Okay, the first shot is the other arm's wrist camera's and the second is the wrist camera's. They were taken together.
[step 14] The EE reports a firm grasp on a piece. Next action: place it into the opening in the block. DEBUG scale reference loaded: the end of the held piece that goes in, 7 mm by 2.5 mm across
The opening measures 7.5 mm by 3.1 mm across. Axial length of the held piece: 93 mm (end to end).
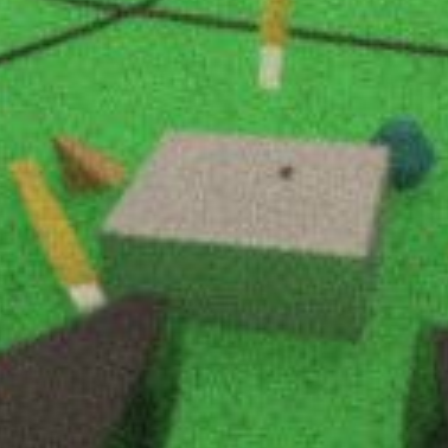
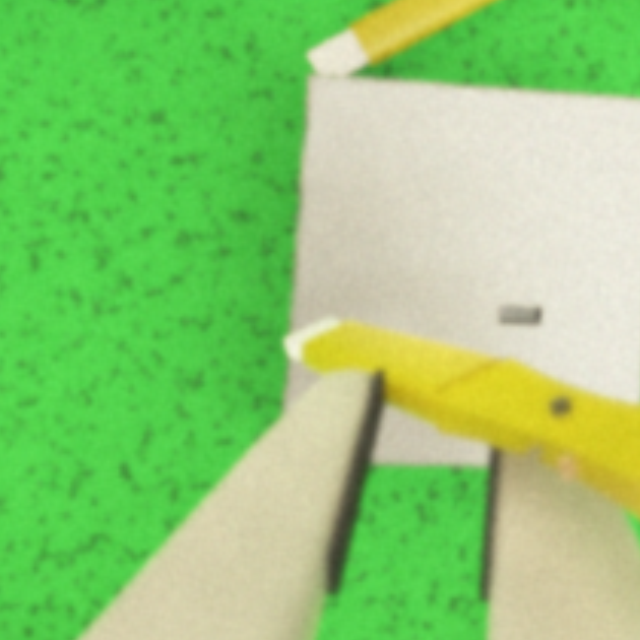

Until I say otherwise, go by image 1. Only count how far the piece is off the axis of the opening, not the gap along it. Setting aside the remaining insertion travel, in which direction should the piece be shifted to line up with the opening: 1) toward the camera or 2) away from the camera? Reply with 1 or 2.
2
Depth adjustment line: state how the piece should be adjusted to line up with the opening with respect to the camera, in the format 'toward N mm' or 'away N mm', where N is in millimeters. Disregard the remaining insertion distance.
away 32.7 mm
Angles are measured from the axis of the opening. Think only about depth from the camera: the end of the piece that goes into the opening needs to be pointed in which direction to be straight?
Away from the camera
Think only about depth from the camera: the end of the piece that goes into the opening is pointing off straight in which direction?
Toward the camera
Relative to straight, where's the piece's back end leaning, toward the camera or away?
It's leaning away from the camera.
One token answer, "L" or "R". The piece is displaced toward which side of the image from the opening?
L
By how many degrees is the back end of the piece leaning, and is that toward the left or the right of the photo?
5°, toward the right.
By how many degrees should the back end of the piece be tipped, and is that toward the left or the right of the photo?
5°, toward the left.
